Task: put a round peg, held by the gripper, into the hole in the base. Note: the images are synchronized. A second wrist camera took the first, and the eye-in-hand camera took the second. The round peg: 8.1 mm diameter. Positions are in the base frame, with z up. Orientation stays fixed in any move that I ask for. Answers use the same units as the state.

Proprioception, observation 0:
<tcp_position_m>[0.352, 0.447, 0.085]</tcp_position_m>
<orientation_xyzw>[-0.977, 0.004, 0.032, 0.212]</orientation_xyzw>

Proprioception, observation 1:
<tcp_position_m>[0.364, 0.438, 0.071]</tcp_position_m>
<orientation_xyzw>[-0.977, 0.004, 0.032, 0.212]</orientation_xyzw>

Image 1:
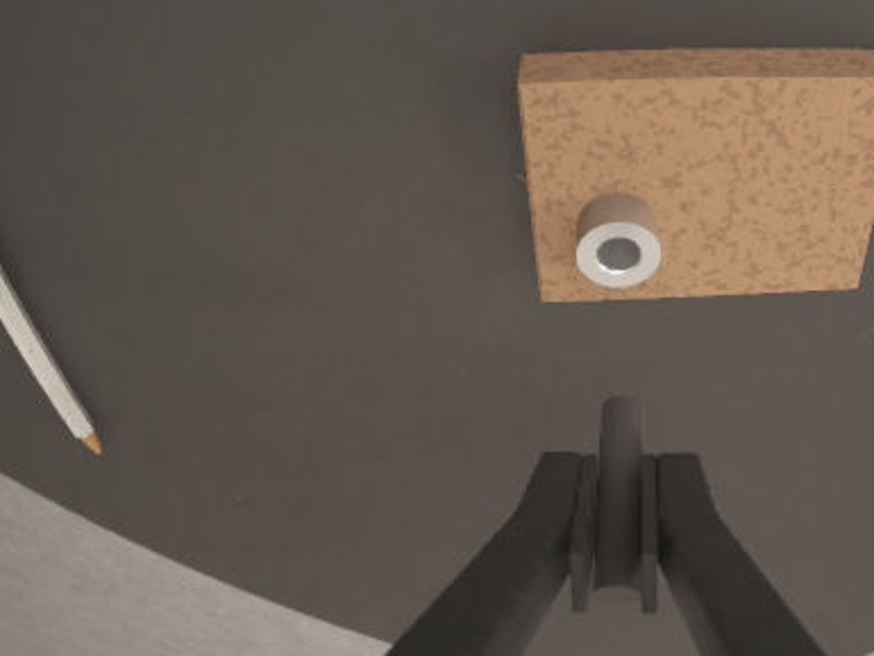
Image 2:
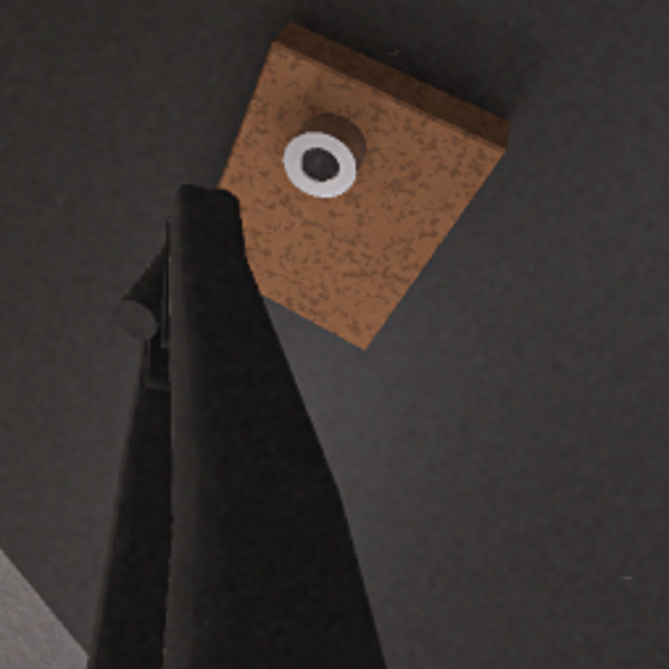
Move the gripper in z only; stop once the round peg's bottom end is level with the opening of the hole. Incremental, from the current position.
[0.000, 0.000, -0.030]
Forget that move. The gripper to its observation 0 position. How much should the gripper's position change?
[-0.012, 0.009, 0.014]
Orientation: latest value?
[-0.977, 0.004, 0.032, 0.212]
